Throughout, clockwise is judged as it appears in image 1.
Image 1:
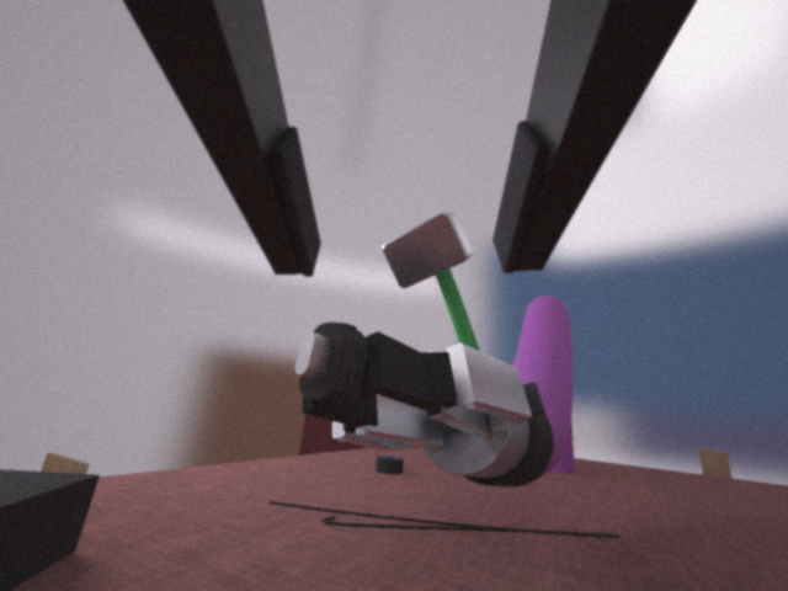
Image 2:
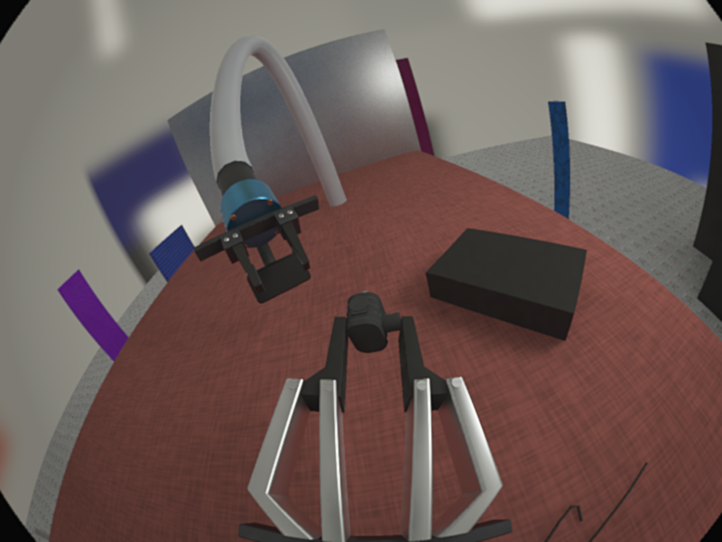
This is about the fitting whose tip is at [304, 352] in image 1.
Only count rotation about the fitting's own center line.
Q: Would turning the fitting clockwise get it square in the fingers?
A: no
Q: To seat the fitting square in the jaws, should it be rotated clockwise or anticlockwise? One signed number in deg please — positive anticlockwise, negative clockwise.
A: 17
